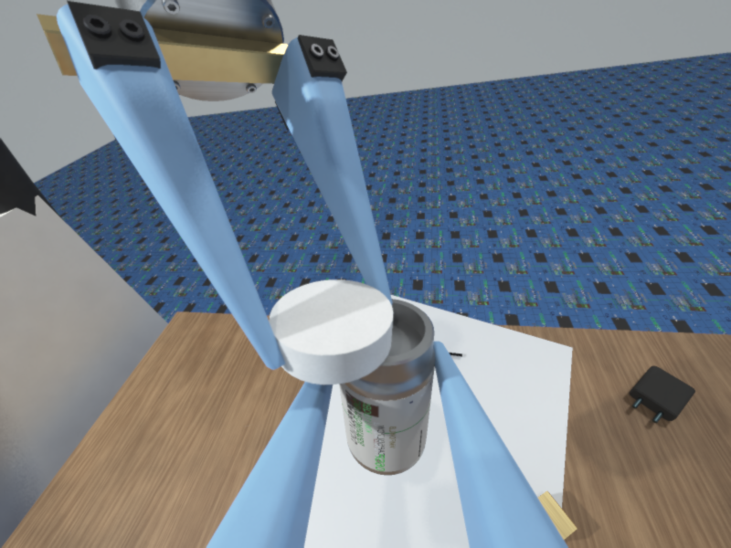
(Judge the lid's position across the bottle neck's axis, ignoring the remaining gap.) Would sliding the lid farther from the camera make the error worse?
No

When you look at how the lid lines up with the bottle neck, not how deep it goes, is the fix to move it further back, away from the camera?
Yes

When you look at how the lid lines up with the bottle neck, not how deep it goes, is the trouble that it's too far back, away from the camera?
No

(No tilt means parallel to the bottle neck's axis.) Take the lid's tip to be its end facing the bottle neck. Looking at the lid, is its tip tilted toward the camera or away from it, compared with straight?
toward

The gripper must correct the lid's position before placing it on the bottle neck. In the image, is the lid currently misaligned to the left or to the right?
To the left

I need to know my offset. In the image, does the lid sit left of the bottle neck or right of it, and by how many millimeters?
Left of it, 22.3 mm

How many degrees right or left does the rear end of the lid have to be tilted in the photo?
3° left.

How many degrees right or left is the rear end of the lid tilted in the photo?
3° right.
